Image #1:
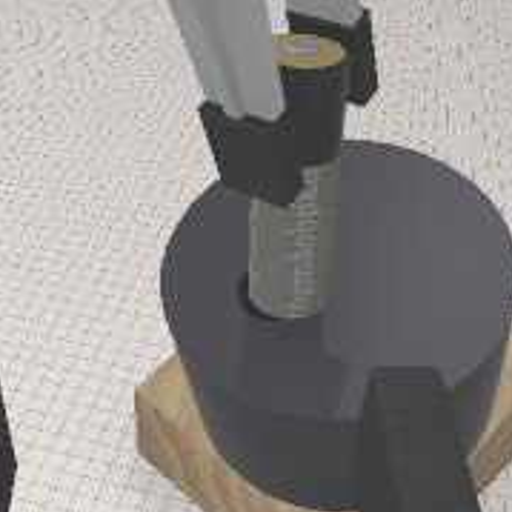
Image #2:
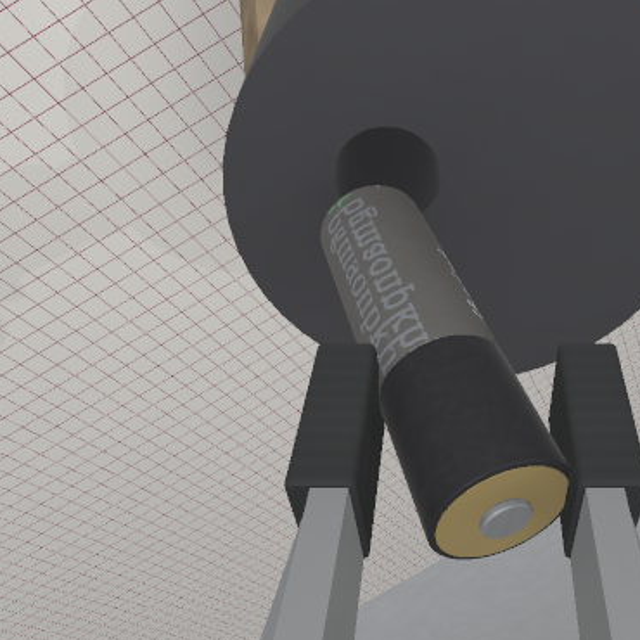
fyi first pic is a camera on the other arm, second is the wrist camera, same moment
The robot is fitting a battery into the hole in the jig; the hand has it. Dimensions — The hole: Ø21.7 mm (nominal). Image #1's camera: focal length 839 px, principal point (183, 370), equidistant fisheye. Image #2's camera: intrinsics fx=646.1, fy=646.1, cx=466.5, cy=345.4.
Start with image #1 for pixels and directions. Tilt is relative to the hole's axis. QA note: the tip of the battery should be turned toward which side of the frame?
Right
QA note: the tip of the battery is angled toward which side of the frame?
Left
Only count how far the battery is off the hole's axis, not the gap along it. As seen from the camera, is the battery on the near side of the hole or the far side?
near
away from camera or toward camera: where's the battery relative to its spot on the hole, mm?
toward camera, 8.1 mm
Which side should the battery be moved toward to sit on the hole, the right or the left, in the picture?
left
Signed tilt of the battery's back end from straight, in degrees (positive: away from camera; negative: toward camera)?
+11°
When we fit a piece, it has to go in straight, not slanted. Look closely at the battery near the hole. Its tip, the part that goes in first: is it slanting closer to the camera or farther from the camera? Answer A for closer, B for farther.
A
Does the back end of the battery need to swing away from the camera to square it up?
No
